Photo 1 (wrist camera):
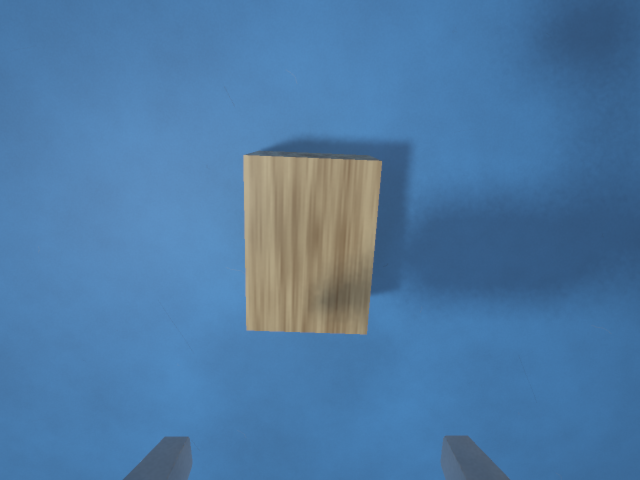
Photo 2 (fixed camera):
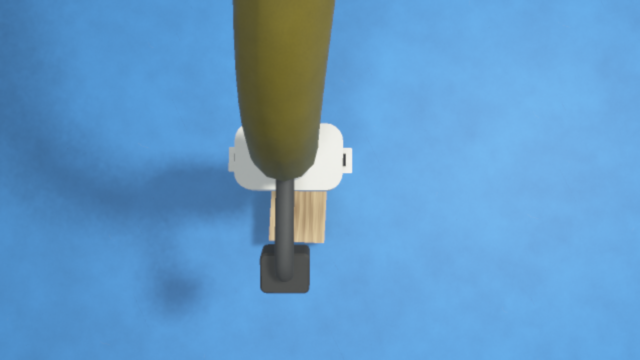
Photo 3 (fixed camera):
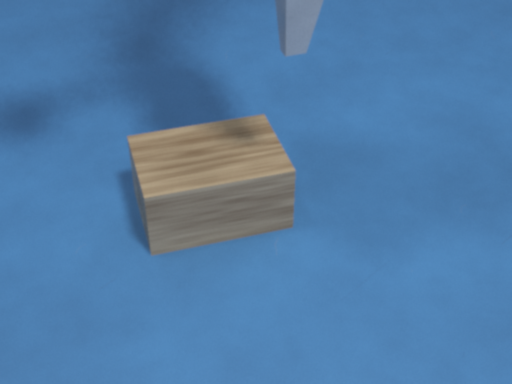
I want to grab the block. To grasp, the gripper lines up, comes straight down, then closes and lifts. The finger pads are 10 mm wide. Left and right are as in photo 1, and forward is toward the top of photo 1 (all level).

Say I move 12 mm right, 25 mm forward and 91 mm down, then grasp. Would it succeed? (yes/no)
no

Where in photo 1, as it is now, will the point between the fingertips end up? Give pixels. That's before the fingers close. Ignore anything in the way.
(340, 255)

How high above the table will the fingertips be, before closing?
21 mm

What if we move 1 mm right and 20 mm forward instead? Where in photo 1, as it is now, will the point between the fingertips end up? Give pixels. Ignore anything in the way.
(320, 388)
